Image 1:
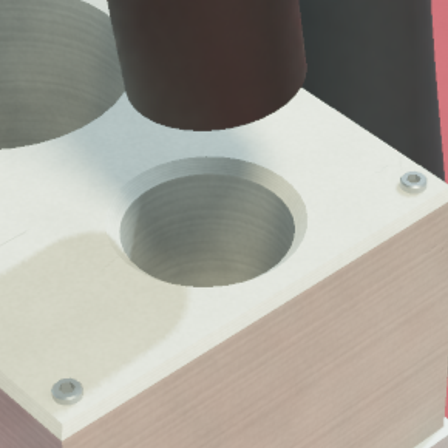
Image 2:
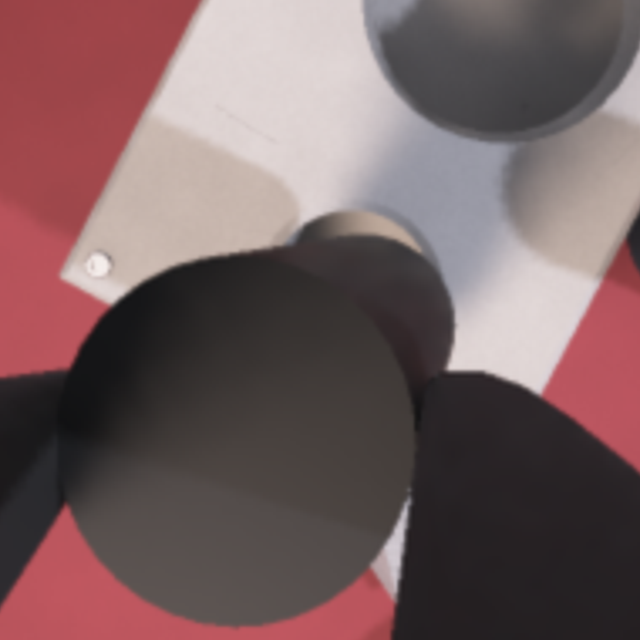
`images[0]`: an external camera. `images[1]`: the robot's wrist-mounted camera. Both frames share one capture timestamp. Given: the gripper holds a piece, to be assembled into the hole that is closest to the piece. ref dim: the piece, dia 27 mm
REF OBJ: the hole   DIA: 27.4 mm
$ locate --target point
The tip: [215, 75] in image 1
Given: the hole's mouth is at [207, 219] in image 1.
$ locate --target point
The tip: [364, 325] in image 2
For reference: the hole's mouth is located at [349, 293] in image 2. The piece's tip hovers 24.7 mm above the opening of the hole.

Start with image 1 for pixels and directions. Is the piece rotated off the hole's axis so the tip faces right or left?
right

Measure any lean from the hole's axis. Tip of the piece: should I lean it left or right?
Left.

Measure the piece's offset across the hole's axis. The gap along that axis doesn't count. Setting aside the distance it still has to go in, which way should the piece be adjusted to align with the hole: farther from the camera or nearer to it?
Nearer

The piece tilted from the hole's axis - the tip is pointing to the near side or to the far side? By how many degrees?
near side, 1°
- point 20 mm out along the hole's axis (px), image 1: [201, 116]
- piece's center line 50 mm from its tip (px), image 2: [325, 359]
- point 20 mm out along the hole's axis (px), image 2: [339, 314]
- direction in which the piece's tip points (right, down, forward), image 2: [0.11, 0.10, 0.99]
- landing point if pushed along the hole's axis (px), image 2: [374, 298]
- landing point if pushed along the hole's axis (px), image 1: [221, 204]

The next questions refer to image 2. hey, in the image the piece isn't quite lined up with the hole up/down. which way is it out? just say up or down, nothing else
down
